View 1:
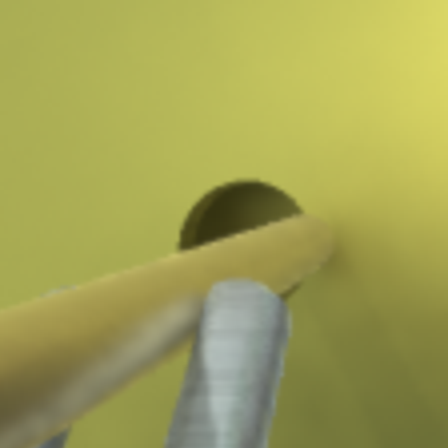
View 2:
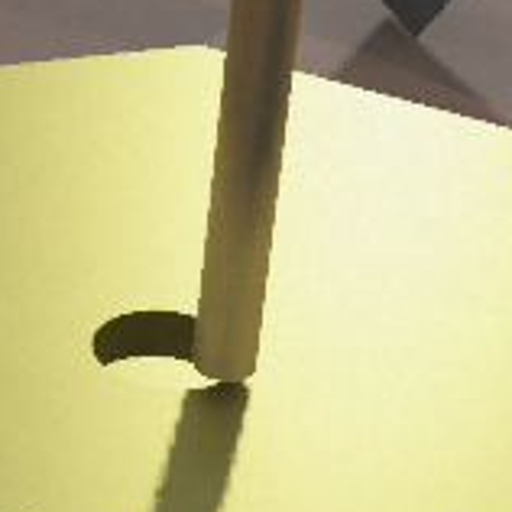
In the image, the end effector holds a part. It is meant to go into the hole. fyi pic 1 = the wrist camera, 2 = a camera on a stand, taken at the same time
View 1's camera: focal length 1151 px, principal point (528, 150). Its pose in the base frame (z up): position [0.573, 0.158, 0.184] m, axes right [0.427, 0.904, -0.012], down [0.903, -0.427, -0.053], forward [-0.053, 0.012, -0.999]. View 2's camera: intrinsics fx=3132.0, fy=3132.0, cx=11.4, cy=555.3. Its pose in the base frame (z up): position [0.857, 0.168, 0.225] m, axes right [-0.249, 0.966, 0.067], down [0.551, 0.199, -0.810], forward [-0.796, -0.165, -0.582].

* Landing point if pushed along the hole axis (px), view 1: (306, 243)

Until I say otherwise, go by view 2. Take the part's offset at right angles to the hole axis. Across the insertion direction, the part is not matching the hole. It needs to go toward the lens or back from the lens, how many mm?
Back from the lens, 3.8 mm.

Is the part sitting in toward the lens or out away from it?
in
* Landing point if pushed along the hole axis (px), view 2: (223, 374)

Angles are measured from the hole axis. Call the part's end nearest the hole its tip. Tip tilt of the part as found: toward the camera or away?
As found, the tip is tilted 4° away from the camera.

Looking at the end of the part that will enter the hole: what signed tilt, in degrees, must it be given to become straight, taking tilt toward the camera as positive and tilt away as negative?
4°
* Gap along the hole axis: 0.14 cm
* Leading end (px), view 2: (224, 363)
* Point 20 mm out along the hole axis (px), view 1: (197, 252)
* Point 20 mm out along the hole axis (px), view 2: (183, 192)
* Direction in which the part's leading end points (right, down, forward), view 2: [-0.05, 0.77, 0.63]
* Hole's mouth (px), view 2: (166, 349)
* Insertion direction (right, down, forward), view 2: [-0.07, 0.81, 0.58]
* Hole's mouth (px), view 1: (245, 246)
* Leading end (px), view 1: (304, 243)
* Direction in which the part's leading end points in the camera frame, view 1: [-0.01, 0.00, 1.00]

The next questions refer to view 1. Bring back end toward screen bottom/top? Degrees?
Toward screen top, 3°
